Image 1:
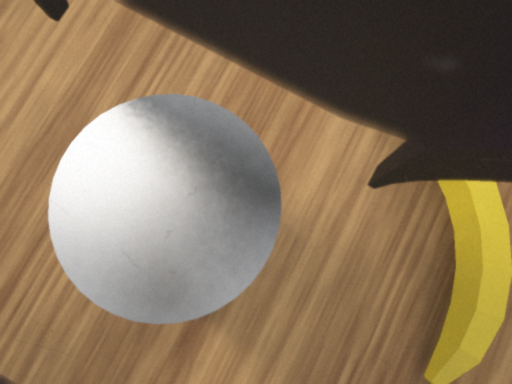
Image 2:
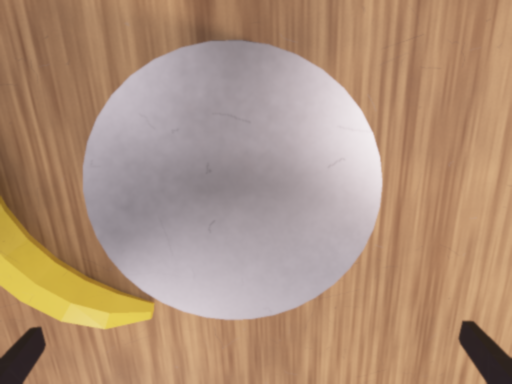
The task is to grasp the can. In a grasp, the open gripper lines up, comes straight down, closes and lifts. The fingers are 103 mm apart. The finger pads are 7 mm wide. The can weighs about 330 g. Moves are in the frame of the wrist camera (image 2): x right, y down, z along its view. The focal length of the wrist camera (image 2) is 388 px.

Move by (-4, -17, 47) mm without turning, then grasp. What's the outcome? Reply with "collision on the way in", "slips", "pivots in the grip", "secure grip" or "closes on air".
slips

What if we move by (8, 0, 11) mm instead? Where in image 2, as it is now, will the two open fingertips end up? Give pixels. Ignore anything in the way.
(96, 321) and (470, 315)

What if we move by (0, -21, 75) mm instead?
(137, 223) and (370, 220)

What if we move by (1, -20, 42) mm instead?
(111, 234) and (401, 230)

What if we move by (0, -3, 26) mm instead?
(89, 296) and (416, 291)

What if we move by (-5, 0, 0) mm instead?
(21, 335) and (438, 329)

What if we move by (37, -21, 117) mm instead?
(228, 219) and (416, 216)

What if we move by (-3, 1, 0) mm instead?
(29, 340) and (446, 334)
